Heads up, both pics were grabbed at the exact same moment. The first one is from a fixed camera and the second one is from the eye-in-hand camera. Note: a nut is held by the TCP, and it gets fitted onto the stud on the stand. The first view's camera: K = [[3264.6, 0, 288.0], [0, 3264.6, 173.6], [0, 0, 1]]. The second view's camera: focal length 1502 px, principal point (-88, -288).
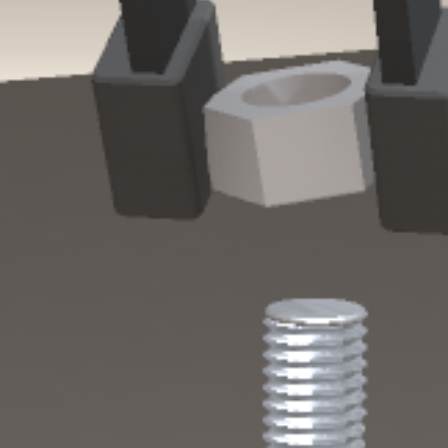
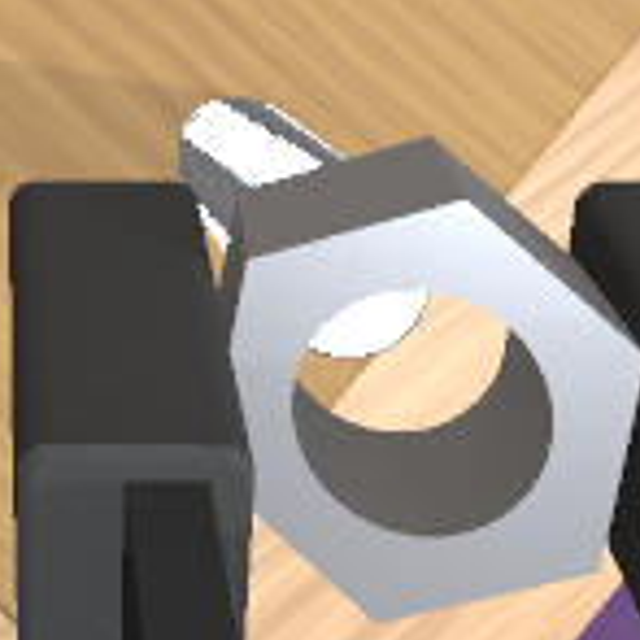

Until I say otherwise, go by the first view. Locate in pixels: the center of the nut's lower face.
(309, 175)
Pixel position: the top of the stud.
(315, 308)
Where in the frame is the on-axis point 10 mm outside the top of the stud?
(316, 221)
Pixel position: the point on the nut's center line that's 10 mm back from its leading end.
(296, 91)
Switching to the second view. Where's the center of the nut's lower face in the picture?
(390, 323)
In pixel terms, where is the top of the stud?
(345, 269)
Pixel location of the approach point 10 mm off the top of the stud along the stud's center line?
(384, 310)
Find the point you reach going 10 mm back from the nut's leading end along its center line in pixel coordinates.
(420, 412)
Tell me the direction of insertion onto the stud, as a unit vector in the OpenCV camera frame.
[0.05, 0.12, 0.99]
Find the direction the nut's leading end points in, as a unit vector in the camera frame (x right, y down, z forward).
[0.17, -0.04, 0.99]
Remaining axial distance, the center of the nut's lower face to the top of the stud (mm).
15.2 mm
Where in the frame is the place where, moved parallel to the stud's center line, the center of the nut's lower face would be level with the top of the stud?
(329, 259)
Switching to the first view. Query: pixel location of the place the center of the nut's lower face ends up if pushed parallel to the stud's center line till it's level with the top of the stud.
(308, 306)
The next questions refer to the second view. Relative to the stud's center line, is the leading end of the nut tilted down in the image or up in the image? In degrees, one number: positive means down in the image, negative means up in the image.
-9
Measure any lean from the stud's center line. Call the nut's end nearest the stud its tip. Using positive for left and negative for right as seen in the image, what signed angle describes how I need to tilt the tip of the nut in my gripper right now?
7°
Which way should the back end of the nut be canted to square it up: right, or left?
It should be canted right.
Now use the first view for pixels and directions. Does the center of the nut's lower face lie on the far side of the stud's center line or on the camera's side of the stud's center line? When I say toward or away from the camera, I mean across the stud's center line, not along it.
Far side
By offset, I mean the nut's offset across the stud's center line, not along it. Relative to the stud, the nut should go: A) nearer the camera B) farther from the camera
A
